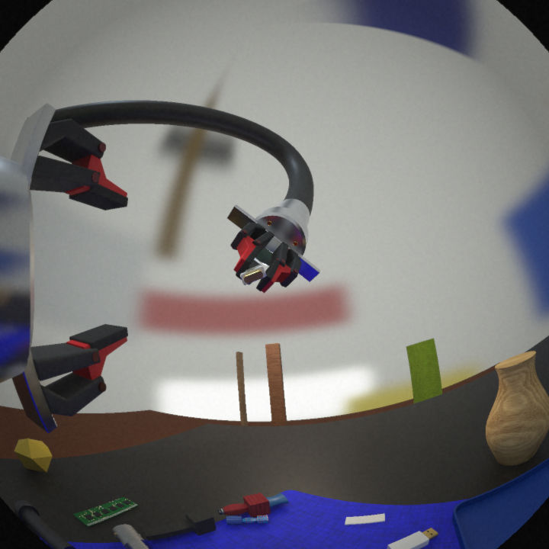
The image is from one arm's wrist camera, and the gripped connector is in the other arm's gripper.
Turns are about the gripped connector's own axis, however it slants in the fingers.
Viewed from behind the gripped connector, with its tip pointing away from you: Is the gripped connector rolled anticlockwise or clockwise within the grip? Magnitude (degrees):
31° anticlockwise
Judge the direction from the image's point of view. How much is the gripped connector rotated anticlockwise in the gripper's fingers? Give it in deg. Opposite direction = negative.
-31
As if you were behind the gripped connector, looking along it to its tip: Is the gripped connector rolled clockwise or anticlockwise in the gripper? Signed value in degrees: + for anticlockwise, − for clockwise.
+31
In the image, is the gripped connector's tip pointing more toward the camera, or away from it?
toward
